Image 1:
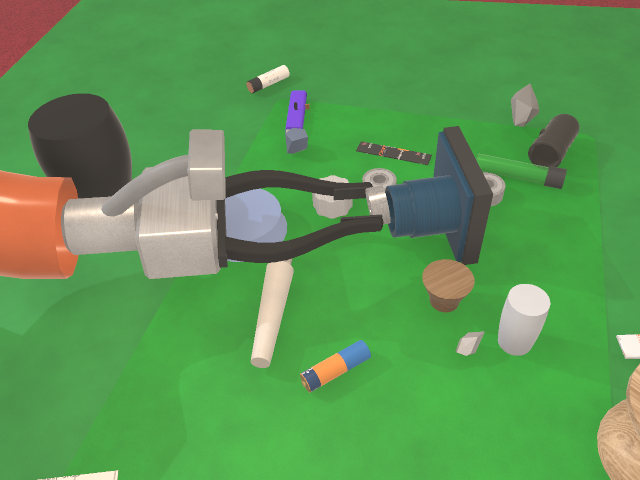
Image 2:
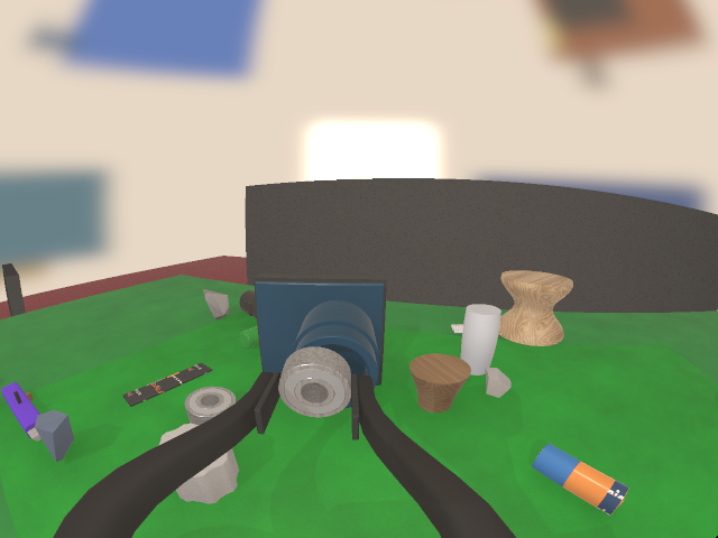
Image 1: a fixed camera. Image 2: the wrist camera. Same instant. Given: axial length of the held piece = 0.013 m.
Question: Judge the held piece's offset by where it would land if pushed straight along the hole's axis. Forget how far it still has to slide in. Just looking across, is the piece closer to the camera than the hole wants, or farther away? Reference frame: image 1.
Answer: farther away
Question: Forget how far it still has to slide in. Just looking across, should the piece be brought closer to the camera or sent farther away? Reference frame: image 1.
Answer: closer
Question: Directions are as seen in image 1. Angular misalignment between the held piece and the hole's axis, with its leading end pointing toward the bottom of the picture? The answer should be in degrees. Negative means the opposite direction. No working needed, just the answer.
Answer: -5
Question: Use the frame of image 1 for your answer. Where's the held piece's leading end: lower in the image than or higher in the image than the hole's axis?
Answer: higher
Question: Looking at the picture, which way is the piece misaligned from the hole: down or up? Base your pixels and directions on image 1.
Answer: Up
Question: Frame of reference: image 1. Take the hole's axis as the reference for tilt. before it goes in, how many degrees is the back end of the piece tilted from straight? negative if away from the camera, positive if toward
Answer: -4°
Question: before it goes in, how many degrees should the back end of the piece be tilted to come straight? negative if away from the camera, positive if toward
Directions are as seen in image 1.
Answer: +4°
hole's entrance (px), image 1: (390, 211)
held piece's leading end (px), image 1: (385, 204)
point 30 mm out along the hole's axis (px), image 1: (352, 216)
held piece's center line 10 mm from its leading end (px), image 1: (373, 206)
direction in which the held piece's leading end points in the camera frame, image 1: [0.98, -0.21, -0.02]
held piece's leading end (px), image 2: (317, 374)
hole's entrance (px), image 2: (333, 376)
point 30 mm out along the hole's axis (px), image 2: (330, 416)
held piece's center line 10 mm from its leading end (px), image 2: (315, 388)
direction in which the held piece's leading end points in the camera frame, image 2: [-0.02, -0.25, 0.97]
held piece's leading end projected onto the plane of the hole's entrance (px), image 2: (317, 372)
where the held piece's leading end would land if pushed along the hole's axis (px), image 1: (388, 203)
